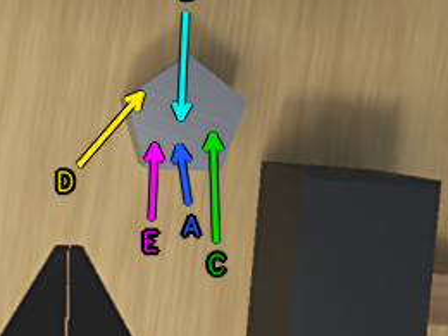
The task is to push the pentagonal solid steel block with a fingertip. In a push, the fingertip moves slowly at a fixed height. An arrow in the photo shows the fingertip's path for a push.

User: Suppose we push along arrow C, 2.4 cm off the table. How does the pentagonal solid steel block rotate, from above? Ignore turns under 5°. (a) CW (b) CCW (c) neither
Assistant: b

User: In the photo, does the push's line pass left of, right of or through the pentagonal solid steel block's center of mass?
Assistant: Right of it

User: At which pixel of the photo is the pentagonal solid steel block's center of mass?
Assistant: (178, 118)

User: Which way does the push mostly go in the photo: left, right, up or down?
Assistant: up

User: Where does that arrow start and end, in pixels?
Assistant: From (216, 240) to (212, 134)
